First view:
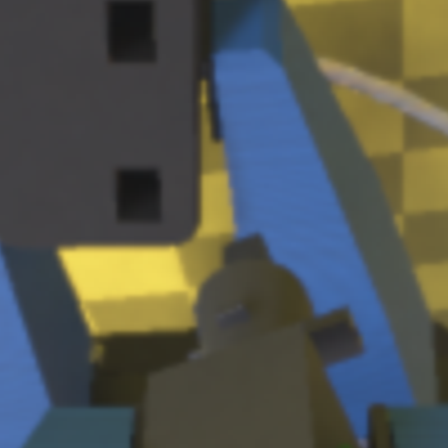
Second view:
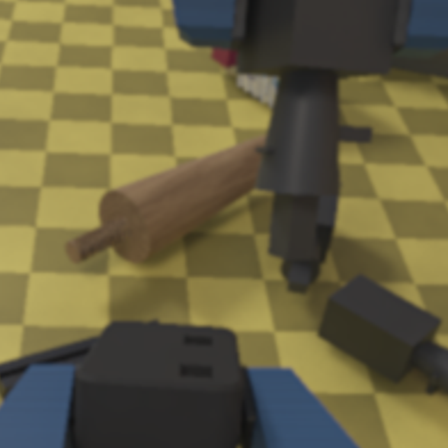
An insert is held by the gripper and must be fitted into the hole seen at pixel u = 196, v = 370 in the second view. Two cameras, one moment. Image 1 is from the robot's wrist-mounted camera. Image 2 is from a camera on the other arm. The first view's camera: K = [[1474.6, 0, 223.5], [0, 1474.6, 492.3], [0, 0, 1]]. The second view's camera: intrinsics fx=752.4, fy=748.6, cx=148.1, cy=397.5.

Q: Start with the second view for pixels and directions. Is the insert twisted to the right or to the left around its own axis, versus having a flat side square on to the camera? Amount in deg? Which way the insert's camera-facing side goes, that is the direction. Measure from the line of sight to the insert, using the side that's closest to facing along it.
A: right, 29 deg
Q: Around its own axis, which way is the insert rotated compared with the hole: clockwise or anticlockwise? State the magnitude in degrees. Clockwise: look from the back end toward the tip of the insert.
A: anticlockwise, 23 deg
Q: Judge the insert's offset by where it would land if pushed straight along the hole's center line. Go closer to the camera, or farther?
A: Closer.
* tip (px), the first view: (252, 259)
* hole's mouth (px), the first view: (138, 195)
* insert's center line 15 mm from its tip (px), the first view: (255, 342)
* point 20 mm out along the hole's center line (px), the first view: (132, 291)
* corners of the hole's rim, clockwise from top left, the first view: (114, 169), (159, 168), (161, 221), (117, 222)
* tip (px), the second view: (289, 257)
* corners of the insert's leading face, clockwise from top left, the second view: (267, 254), (291, 254), (312, 260), (286, 260)
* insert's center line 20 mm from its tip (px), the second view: (303, 121)
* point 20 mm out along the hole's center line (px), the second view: (205, 244)
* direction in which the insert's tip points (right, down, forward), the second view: [-0.05, 0.95, 0.32]
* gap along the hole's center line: 18 mm
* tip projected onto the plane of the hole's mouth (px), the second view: (277, 370)
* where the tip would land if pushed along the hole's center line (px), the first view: (248, 172)
